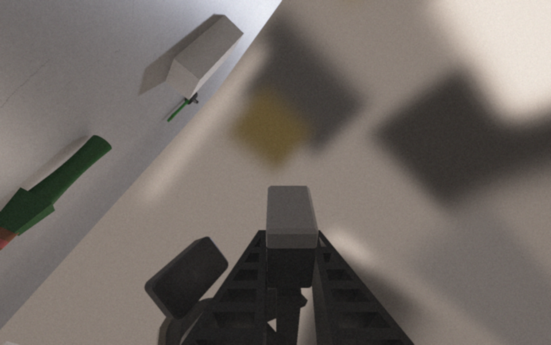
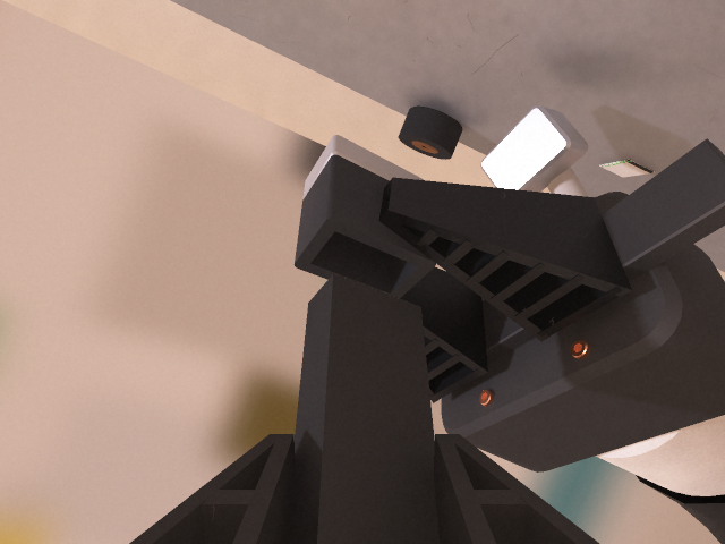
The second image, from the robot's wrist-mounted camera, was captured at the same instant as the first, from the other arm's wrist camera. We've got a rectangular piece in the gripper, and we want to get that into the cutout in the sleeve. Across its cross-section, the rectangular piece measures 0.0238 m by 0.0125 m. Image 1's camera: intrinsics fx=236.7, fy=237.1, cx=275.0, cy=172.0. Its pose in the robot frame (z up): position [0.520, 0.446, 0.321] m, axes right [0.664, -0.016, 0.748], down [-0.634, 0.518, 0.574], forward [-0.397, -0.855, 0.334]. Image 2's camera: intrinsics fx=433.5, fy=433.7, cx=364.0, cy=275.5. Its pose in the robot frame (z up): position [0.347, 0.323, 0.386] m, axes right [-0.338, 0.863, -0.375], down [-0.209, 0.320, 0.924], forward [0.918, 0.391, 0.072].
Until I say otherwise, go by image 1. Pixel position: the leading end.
(288, 273)

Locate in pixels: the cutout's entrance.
(288, 258)

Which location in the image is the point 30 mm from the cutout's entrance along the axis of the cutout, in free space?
(286, 293)

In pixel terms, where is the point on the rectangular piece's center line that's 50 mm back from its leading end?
(285, 322)

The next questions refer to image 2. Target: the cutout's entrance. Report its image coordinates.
(365, 265)

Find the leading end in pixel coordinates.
(365, 300)

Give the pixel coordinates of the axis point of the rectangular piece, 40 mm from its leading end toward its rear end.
(365, 478)

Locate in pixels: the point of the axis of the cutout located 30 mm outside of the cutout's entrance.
(365, 371)

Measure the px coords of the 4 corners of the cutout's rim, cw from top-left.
(335, 231), (419, 266), (390, 293), (310, 263)

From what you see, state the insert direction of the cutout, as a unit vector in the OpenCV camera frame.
[0.00, -0.77, 0.64]

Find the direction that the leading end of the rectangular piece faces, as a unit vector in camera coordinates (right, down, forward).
[0.00, -0.77, 0.64]

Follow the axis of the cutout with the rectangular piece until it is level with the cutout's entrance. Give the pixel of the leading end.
(364, 265)

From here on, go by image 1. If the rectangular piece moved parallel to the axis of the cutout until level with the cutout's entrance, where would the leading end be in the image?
(288, 259)

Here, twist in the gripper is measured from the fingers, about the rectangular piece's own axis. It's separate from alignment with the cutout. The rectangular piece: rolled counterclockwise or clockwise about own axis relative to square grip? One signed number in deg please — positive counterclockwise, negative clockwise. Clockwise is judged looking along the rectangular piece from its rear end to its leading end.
-31
